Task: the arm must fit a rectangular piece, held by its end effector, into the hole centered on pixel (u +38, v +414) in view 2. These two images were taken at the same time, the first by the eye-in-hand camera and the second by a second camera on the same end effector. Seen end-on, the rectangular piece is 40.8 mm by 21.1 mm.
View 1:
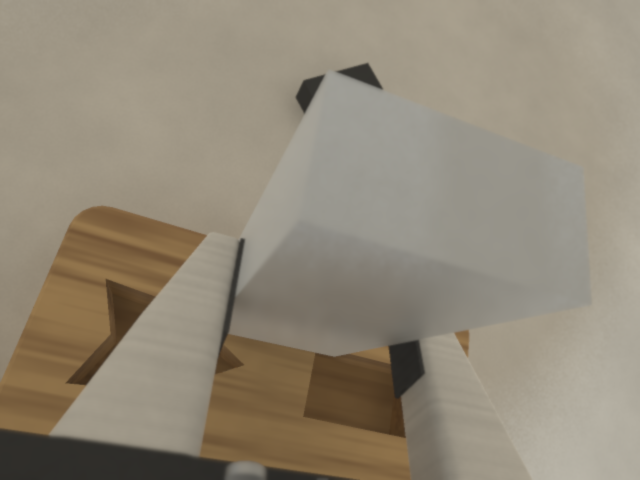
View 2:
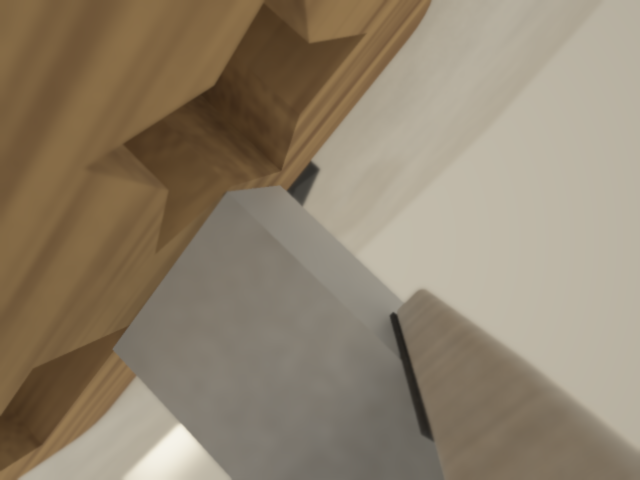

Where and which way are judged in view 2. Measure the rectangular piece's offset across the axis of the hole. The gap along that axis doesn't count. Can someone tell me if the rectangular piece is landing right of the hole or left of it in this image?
It's landing right of it.
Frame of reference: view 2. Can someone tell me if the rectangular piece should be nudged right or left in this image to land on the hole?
It should be nudged left.
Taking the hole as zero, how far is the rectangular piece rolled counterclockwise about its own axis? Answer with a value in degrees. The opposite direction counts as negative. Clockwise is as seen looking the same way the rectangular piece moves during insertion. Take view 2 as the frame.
2
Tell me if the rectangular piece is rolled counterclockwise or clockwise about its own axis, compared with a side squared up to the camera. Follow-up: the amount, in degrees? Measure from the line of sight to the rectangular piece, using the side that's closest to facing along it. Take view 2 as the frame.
counterclockwise, 33 degrees
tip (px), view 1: [280, 310]
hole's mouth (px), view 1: [369, 393]
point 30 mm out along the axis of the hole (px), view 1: [417, 394]
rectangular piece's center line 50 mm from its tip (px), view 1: [335, 274]
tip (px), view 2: [199, 264]
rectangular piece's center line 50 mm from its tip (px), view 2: [382, 450]
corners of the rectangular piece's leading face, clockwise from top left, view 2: [227, 191], [280, 185], [179, 314], [112, 349]
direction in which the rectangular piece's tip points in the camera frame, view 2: [-0.72, -0.68, 0.13]
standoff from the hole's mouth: 0.3 mm
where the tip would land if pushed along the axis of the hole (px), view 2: [198, 263]
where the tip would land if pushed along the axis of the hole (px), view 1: [280, 310]
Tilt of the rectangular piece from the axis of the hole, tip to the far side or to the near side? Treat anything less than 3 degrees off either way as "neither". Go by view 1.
neither
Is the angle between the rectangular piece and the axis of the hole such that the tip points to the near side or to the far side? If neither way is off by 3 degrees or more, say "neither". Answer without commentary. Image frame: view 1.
neither
